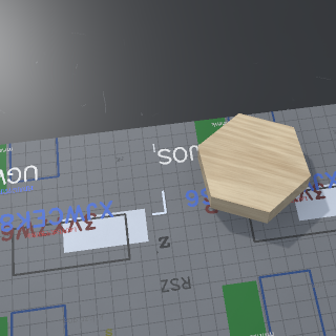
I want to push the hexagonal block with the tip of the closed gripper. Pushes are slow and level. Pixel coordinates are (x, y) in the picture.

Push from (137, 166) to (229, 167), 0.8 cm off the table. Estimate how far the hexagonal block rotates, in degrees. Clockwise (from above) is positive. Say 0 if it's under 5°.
0
